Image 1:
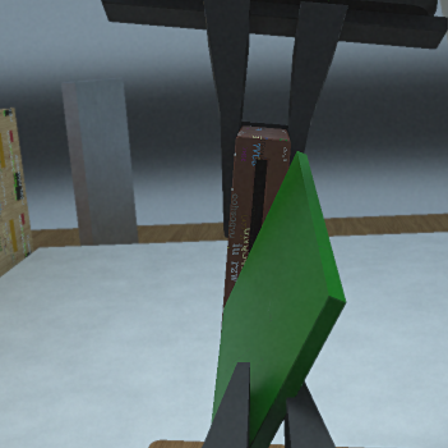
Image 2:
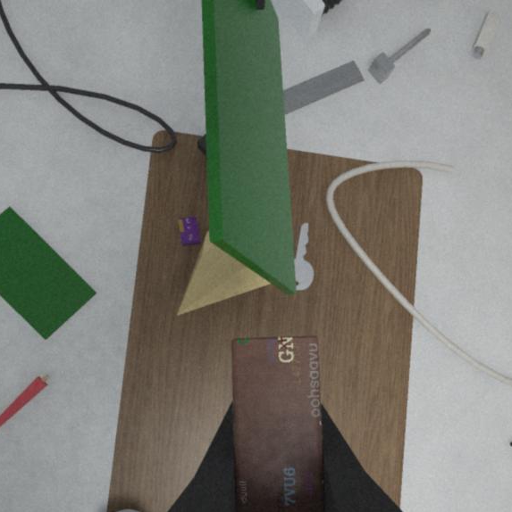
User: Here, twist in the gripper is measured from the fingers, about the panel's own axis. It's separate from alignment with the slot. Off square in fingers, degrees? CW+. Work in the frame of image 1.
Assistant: +23.7°
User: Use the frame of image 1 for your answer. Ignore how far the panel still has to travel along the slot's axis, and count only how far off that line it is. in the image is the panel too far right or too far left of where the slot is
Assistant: too far right
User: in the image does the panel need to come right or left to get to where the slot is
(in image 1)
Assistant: left
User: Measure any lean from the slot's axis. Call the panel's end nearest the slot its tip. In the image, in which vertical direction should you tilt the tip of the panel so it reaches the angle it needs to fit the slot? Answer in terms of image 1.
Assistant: Down
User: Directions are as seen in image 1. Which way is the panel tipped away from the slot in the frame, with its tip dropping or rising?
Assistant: rising
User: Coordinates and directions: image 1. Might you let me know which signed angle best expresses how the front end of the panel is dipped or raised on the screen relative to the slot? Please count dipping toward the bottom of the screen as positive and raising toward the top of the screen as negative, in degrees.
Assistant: -6.6°
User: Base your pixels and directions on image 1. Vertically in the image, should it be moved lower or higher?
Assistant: Lower
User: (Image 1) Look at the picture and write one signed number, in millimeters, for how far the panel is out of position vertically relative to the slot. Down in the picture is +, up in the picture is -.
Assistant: -7.3 mm
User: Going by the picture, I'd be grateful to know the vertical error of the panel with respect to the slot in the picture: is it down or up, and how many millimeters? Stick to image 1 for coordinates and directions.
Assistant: Up, 7.3 mm
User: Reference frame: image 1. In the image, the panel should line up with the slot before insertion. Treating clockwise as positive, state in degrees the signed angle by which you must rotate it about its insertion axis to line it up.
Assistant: -18.9°
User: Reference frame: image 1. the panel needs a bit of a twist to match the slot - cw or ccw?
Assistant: ccw
